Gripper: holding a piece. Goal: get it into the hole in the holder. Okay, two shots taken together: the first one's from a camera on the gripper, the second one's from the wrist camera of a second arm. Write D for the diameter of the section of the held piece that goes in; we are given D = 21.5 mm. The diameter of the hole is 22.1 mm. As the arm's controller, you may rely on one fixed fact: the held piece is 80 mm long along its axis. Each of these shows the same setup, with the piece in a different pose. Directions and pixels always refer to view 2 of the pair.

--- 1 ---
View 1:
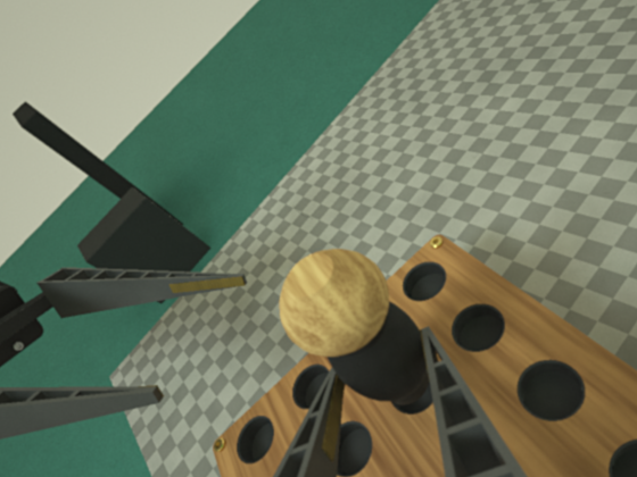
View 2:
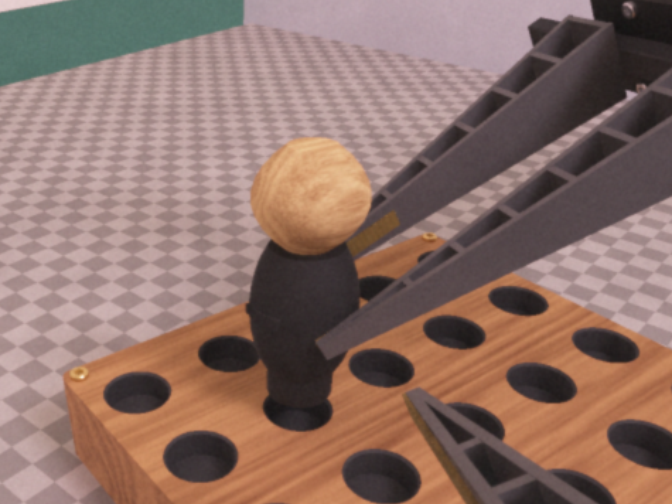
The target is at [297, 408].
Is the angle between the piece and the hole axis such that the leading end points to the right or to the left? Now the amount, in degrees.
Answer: 2° right
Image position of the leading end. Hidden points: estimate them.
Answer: [298, 389]

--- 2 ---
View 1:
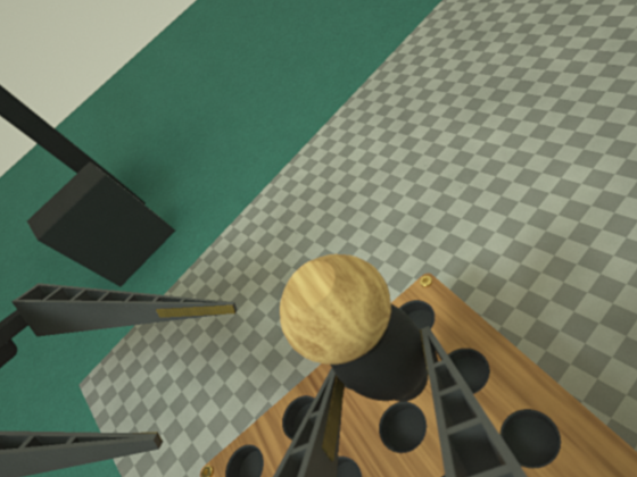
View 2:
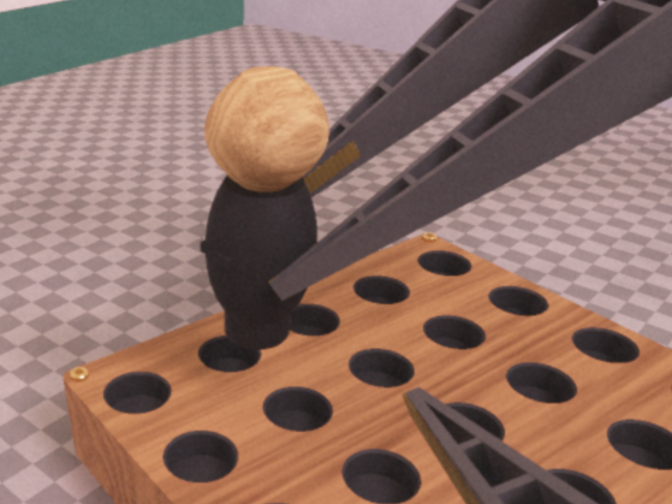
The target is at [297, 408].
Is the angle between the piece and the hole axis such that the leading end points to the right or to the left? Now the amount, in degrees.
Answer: 0°
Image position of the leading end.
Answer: [256, 331]

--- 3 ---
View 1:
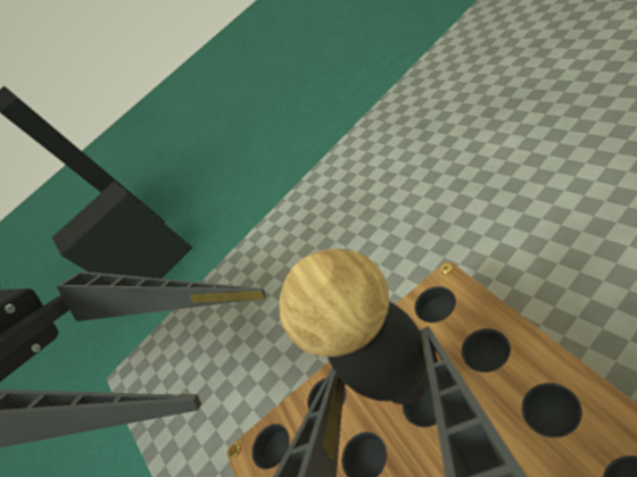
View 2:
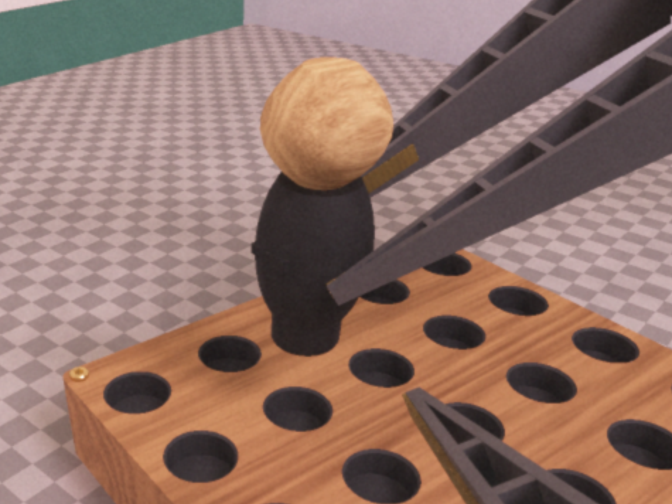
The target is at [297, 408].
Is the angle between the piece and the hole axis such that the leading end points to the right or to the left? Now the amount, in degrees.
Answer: 0°
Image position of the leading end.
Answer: [304, 337]
